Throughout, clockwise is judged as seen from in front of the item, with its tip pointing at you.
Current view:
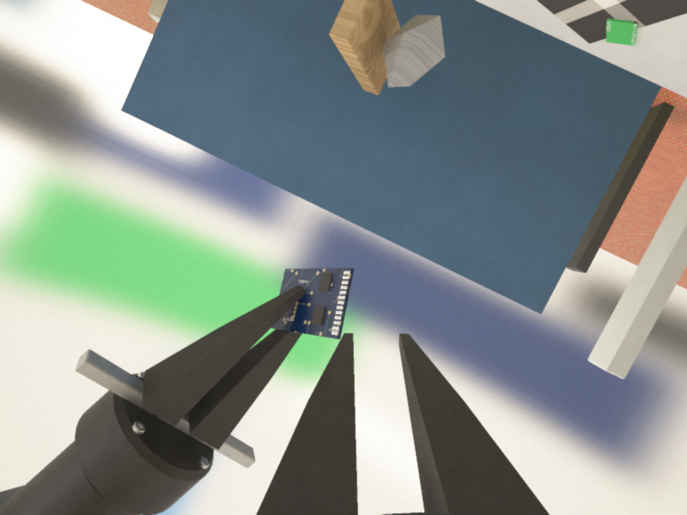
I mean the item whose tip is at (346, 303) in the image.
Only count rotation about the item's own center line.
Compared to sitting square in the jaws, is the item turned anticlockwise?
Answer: yes
